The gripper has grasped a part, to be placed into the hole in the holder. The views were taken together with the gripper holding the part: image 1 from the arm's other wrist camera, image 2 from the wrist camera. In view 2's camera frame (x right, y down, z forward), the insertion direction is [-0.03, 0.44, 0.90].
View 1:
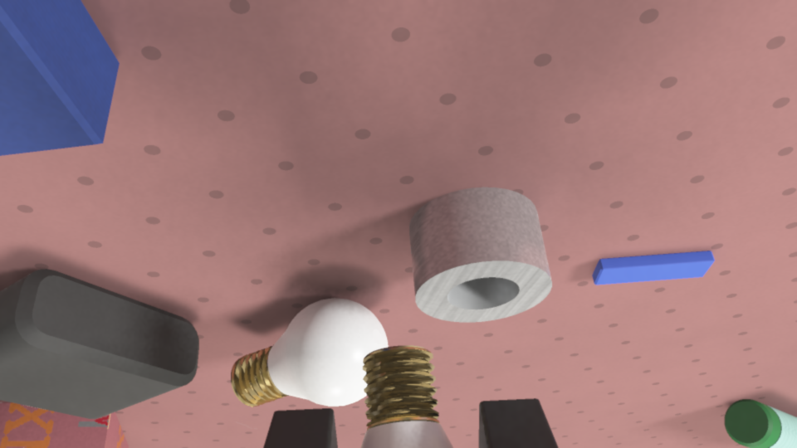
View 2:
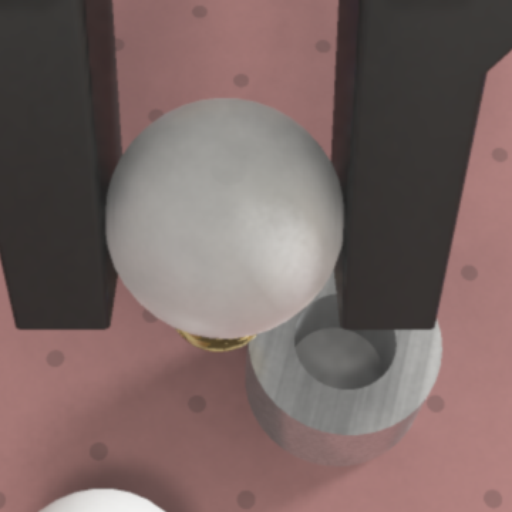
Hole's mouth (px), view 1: (483, 294)
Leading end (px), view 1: (397, 356)
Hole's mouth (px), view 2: (345, 340)
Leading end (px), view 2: (218, 304)
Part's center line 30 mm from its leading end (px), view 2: (226, 200)
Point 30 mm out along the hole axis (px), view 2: (377, 234)
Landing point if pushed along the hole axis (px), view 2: (217, 336)
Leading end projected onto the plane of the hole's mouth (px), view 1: (393, 299)

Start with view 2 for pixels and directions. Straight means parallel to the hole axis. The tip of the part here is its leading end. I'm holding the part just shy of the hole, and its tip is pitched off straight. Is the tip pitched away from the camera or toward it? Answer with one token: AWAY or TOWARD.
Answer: AWAY

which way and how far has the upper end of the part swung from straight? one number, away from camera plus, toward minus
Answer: -4°

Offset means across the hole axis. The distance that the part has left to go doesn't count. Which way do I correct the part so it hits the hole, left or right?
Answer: right

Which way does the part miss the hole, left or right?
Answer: left

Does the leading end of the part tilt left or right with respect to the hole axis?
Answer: Left

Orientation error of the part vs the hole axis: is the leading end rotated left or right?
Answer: Left
